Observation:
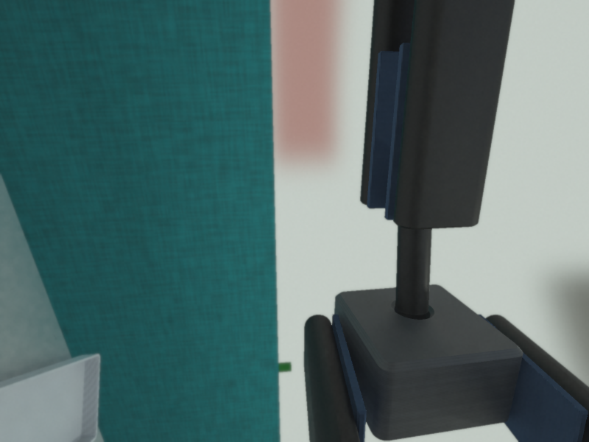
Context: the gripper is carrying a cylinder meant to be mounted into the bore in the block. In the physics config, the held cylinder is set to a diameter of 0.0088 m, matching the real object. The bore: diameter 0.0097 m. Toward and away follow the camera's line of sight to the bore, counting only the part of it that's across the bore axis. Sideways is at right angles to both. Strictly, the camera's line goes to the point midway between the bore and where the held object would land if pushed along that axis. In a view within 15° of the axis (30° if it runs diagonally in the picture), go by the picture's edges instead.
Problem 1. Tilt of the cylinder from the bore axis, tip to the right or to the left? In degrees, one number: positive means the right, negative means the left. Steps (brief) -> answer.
Tip at [411, 308]
20 mm back along its center line: [414, 238]
If it were straight, that would be at [419, 240]
The difference has a component of 6.0 px to the left
At about 3.98 px/mm, that's 6.0 / 3.98 = 1.5 mm
Its tail end leans asin(1.5 / 20) = 4° that way, so its tip points to the right
So: 4

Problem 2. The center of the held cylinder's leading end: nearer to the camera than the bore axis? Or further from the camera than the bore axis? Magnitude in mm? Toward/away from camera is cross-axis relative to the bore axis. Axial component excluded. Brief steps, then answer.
Tip at [411, 308], bore at [412, 308]
Gap along the axis ≈ 0.7 mm
Pushed straight in, it lands at [411, 310]
Its miss has a component of 2.6 px nearer to the camera
Scale that way ≈ 1.72 px/mm
Offset = 2.6 / 1.72 = 1.5 mm
So: nearer, 1.5 mm

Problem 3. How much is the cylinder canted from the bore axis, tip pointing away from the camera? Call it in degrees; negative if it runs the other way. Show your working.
If it were straight, the cylinder would be seen about 62° from end-on
It's seen about 68° from end-on
Its tail end leans 68 - 62 = 6° further from the camera, so its tip points nearer to the camera
So: -6
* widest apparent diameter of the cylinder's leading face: 33 px
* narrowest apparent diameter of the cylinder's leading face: 12 px
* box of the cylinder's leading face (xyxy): [395, 302, 428, 315]
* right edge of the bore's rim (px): [430, 311]
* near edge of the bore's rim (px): [411, 316]
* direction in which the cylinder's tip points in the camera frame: [0.02, 0.99, 0.16]
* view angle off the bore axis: 62°
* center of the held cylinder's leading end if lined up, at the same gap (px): [412, 306]
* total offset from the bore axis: 1.5 mm
